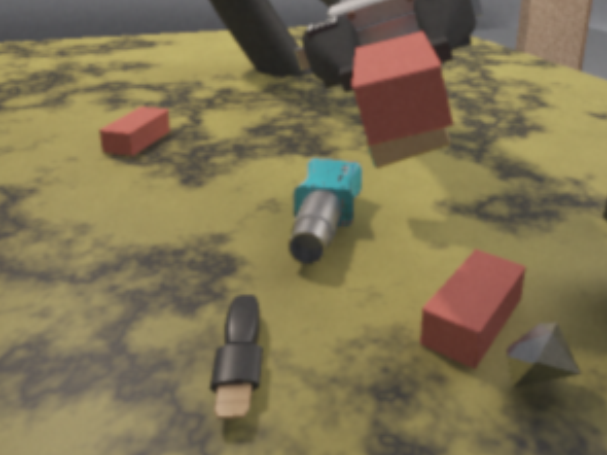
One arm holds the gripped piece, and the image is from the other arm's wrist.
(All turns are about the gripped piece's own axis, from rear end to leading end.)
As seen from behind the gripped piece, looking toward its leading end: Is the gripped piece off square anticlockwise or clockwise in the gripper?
Anticlockwise
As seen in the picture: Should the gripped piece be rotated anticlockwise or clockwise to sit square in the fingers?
Anticlockwise
